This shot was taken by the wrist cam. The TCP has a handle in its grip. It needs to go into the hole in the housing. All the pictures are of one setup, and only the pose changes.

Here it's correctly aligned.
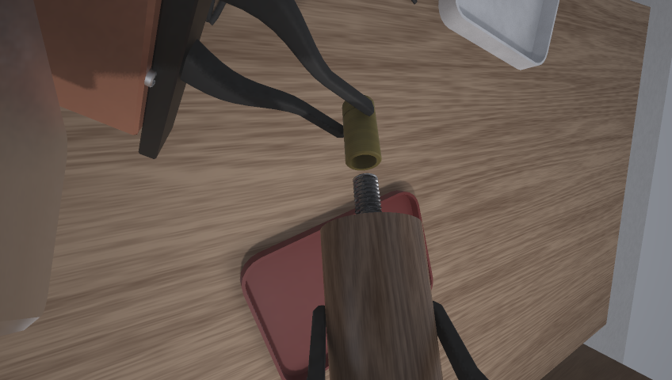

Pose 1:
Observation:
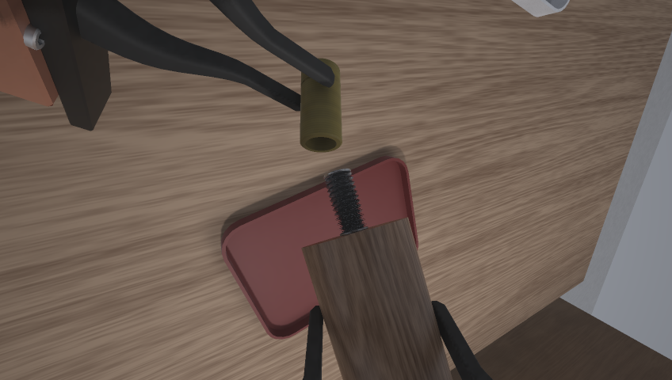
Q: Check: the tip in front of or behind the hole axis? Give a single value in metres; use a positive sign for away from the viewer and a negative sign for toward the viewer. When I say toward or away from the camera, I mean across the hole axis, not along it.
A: 0.0009
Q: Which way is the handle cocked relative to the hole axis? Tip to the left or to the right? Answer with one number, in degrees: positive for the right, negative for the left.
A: -15
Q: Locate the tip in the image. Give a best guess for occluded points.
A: (336, 173)

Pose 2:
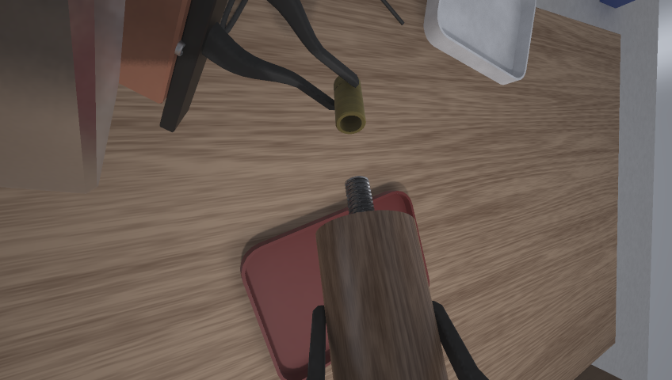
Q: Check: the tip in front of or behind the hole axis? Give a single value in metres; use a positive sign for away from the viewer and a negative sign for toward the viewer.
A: -0.0021
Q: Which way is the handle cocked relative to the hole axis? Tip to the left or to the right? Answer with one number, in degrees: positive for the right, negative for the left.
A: -3
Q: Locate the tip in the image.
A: (356, 181)

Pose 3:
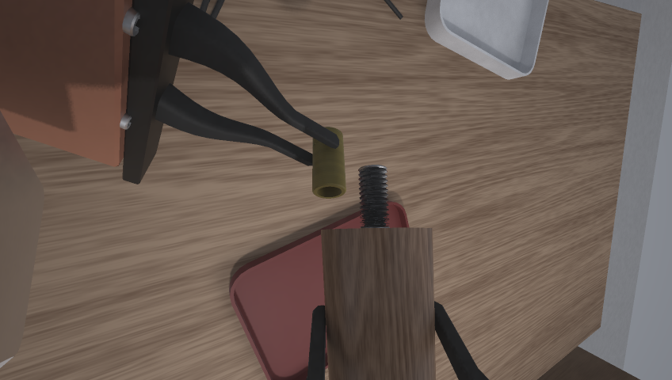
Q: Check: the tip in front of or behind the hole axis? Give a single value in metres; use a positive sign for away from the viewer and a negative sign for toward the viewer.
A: -0.0182
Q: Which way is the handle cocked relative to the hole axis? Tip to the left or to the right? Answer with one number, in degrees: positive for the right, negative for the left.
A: 2
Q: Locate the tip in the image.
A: (372, 168)

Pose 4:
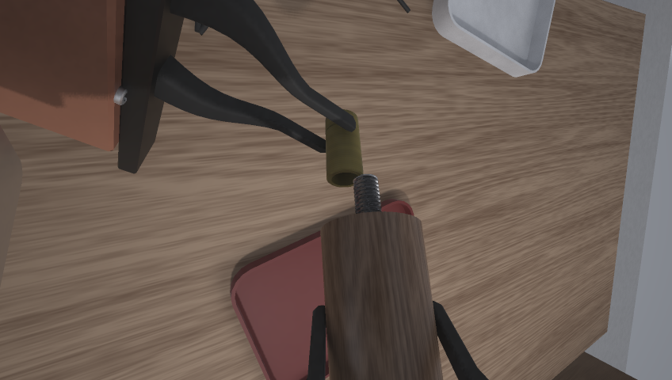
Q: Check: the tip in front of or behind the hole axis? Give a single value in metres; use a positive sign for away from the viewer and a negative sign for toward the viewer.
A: 0.0009
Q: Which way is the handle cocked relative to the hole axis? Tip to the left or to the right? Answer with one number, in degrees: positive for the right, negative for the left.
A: 0
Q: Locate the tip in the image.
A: (365, 179)

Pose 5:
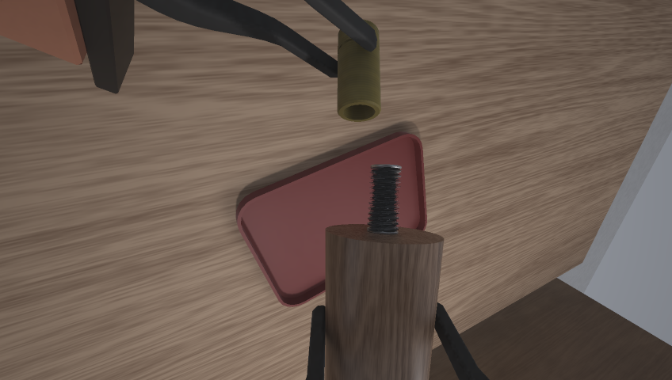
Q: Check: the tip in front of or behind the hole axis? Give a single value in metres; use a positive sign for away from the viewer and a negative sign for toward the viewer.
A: -0.0011
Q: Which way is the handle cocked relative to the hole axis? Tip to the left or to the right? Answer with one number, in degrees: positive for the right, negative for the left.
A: 4
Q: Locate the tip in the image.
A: (385, 165)

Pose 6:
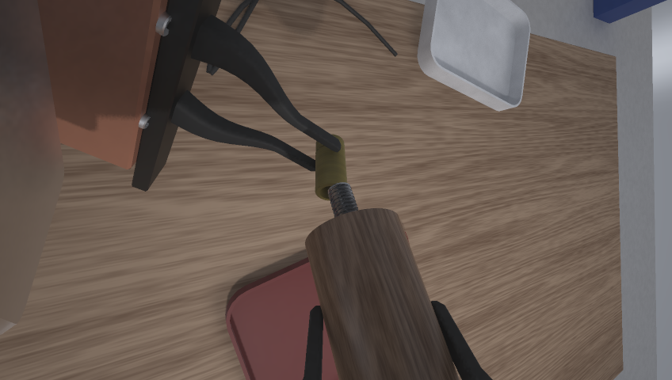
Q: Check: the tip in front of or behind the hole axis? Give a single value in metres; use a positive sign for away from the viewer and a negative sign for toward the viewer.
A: -0.0068
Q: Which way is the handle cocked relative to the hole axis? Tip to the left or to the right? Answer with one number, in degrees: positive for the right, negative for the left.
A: -12
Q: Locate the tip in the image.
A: (339, 189)

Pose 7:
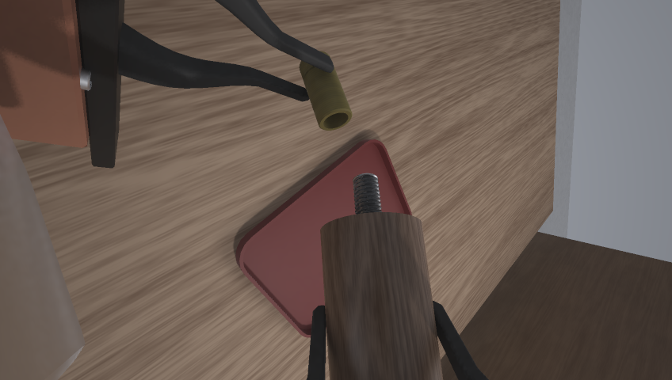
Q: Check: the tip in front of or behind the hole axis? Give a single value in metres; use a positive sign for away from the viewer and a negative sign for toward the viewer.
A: 0.0023
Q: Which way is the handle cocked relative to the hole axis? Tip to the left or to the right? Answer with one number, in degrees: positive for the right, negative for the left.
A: 13
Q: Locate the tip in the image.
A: (365, 178)
